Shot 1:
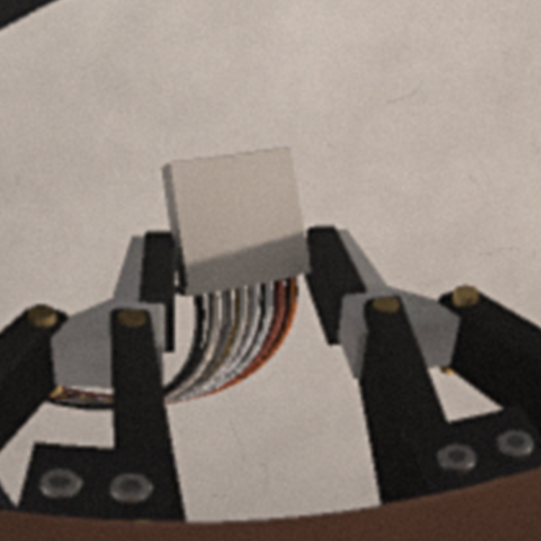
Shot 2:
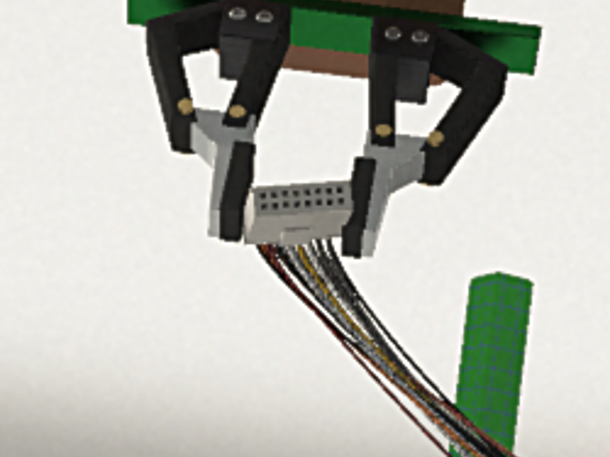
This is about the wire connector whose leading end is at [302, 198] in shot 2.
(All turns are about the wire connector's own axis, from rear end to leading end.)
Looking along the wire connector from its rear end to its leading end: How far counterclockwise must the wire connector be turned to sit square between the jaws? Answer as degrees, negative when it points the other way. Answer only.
13.9
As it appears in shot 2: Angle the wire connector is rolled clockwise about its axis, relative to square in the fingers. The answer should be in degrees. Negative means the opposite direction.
-13.9
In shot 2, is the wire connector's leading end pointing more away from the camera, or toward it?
Toward
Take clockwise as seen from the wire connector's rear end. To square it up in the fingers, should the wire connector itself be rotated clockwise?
No
